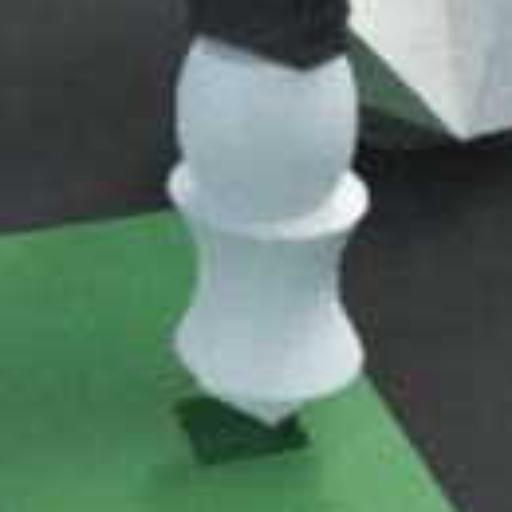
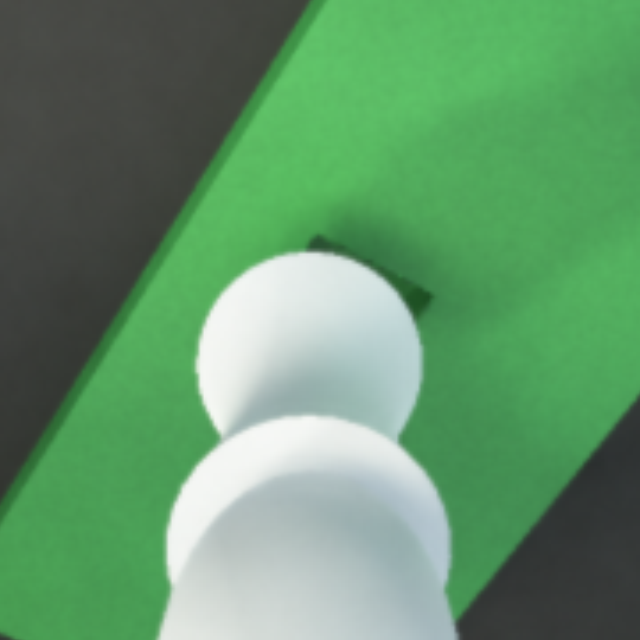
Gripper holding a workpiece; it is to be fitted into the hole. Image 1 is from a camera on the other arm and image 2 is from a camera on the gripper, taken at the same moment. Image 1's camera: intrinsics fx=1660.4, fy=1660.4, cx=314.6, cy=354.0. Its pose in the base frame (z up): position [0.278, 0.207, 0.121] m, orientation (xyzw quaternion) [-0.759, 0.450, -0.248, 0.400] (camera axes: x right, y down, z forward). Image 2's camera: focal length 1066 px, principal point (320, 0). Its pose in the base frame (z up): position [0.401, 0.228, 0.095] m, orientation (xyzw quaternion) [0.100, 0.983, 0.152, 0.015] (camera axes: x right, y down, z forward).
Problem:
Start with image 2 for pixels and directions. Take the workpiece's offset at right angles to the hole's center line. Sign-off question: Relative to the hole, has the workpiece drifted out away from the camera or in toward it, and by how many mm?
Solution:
In toward the camera, 1.9 mm

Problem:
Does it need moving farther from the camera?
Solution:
Yes.

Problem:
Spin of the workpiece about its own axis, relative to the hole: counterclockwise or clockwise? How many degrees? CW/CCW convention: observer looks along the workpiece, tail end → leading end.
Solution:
30° counterclockwise

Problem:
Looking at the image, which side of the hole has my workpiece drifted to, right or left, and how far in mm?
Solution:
Left, 2.8 mm

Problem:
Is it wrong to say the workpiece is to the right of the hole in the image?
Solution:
Yes

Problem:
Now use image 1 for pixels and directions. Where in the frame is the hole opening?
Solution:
(239, 423)

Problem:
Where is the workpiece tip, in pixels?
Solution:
(267, 385)

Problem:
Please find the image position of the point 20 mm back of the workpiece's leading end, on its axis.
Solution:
(267, 233)

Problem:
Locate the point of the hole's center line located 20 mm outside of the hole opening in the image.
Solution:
(238, 275)

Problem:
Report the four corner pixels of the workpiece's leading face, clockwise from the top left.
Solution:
(201, 388), (264, 349), (333, 383), (272, 425)

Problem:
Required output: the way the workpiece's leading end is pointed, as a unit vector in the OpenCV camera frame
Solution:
[-0.01, 0.83, 0.56]

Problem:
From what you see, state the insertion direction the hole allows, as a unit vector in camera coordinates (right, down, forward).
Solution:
[-0.02, 0.83, 0.56]

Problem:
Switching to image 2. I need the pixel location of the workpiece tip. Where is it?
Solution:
(310, 330)

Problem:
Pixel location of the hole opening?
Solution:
(340, 317)

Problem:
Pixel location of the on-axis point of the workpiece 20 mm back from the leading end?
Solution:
(309, 496)

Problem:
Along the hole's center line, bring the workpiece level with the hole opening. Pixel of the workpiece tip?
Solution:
(310, 300)

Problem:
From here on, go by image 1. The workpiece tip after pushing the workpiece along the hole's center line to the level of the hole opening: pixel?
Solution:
(267, 419)

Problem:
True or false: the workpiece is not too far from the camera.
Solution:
False
